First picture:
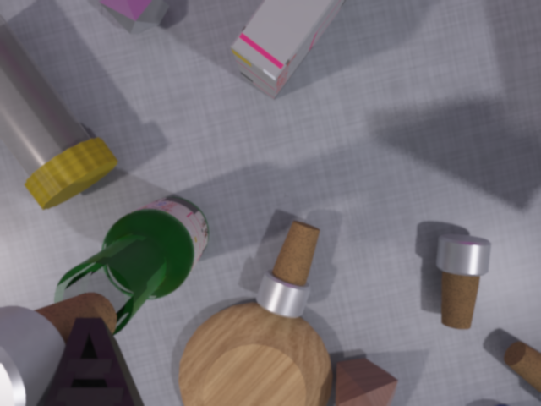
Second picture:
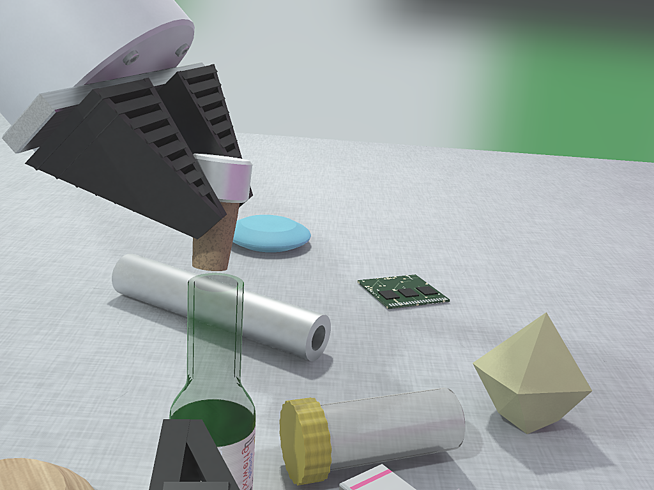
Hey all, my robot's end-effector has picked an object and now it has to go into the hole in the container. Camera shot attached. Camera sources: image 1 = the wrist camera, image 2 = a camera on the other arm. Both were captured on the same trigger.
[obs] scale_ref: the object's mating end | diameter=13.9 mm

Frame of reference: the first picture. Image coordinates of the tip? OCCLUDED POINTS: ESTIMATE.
(92, 317)
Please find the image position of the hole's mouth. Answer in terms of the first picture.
(93, 301)
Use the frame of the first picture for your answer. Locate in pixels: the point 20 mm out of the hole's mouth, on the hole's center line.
(55, 335)
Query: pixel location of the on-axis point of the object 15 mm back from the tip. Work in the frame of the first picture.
(49, 343)
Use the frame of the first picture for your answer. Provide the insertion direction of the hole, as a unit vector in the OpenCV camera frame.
[0.00, -0.11, 0.99]
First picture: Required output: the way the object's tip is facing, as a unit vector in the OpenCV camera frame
[0.19, -0.10, 0.98]
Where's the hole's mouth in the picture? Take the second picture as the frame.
(216, 283)
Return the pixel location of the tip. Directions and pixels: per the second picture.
(209, 267)
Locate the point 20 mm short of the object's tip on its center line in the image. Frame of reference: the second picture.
(216, 205)
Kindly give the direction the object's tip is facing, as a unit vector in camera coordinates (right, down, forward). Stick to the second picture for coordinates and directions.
[-0.13, 0.98, 0.16]
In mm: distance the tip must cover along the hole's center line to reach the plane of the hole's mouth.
6.0 mm
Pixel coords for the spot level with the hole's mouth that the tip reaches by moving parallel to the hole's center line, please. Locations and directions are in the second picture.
(209, 284)
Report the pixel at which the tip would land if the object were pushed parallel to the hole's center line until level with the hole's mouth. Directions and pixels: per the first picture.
(102, 308)
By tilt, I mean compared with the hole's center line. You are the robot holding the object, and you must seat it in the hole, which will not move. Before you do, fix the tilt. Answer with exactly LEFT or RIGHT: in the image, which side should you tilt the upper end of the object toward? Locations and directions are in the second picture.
LEFT
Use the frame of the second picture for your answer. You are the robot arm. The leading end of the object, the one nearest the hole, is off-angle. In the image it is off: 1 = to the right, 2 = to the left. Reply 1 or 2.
2
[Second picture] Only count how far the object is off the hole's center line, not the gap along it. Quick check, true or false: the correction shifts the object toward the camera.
False
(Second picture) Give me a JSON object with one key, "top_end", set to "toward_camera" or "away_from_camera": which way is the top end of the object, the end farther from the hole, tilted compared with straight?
{"top_end": "away_from_camera"}
